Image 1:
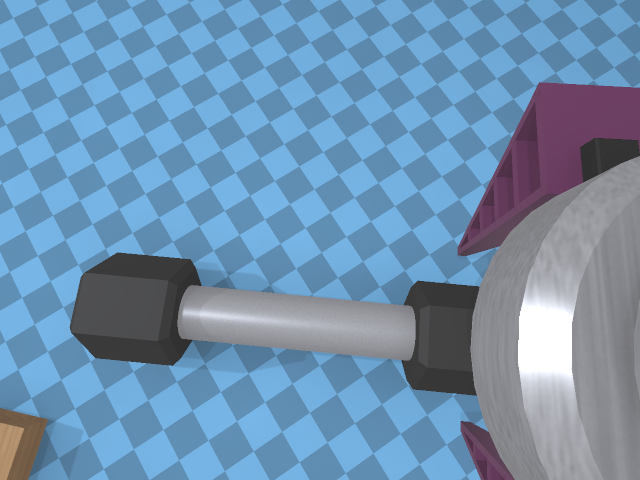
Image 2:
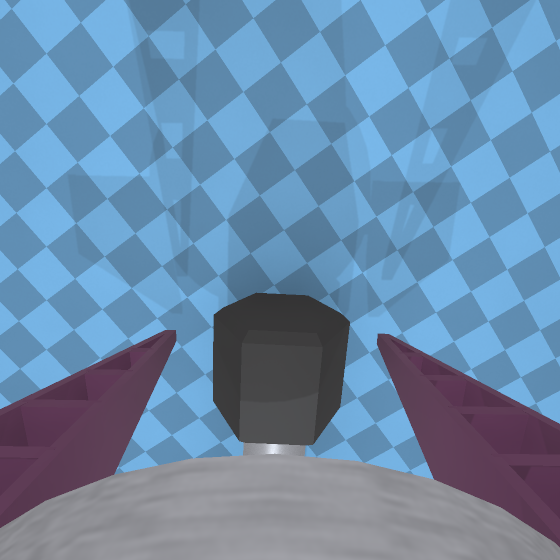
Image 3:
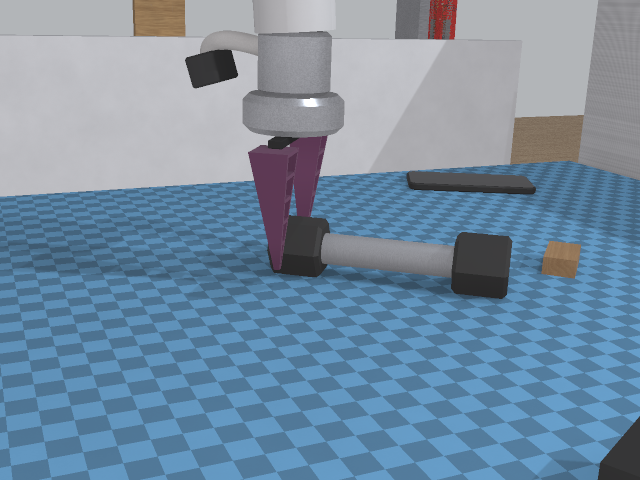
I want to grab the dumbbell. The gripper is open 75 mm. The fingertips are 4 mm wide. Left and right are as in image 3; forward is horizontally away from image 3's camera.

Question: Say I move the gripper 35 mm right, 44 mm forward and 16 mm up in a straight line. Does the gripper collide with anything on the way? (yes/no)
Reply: yes
